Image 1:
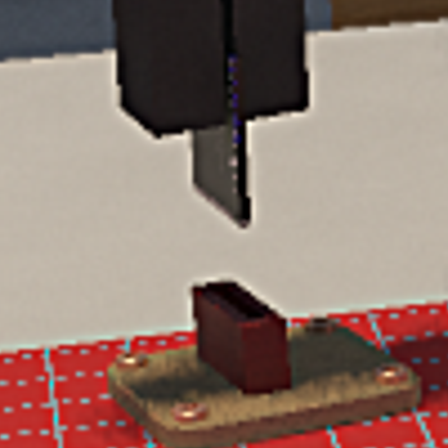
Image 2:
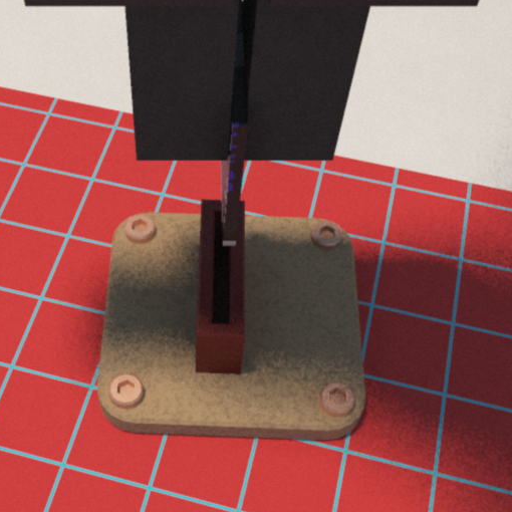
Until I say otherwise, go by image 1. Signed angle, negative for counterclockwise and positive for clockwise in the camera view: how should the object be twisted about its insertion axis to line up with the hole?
2°

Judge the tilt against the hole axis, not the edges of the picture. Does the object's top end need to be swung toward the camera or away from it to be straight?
The top end needs to be swung away from the camera.

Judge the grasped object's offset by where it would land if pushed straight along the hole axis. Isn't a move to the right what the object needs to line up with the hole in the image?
Yes

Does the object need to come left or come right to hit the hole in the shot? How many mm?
Right, 1.2 mm

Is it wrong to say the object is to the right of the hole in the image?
Yes

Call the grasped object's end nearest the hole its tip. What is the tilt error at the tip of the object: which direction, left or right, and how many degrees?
Left, 2°

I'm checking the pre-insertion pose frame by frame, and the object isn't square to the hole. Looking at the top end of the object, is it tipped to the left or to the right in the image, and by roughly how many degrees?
To the right, about 2°

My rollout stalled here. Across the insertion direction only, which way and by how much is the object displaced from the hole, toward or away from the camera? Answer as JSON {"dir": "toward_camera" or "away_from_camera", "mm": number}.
{"dir": "away_from_camera", "mm": 4.7}

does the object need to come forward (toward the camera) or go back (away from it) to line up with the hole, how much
forward, 4.7 mm
